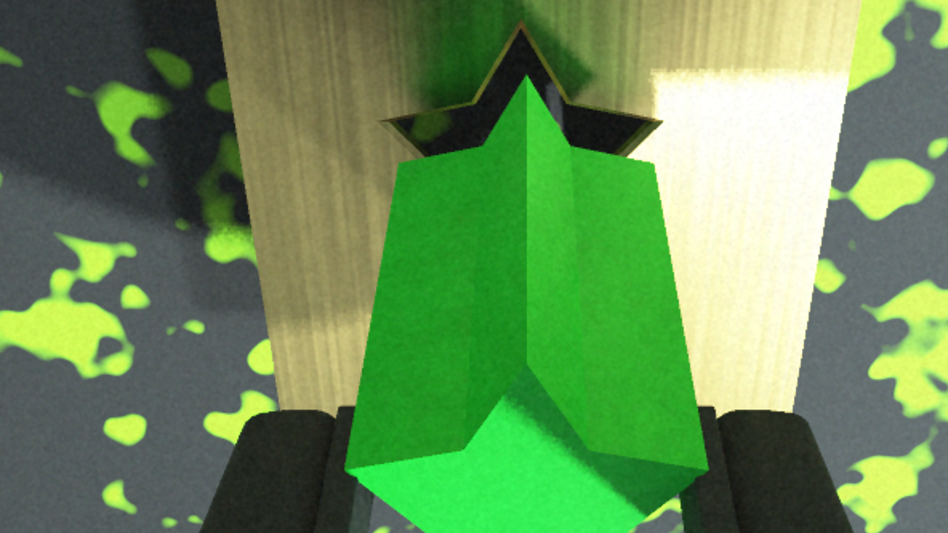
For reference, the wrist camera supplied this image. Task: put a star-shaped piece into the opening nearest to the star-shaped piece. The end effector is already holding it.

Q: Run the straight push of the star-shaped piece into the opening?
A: Yes. It's lined up and straight, so push it straight in.
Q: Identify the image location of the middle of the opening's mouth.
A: [521, 163]
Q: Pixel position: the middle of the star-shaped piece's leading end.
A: [526, 199]
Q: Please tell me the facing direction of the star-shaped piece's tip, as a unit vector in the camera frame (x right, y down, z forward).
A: [0.00, -0.62, 0.79]
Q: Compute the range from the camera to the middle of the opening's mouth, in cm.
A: 12.3 cm
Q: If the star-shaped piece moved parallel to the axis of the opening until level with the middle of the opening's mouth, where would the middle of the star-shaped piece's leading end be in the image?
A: [526, 165]
